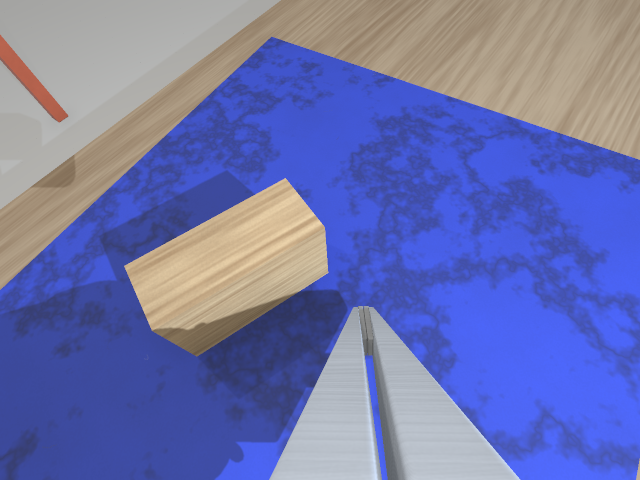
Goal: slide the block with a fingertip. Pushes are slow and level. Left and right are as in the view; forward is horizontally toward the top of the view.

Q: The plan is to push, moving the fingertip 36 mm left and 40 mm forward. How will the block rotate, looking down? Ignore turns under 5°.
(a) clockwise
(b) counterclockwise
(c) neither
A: b
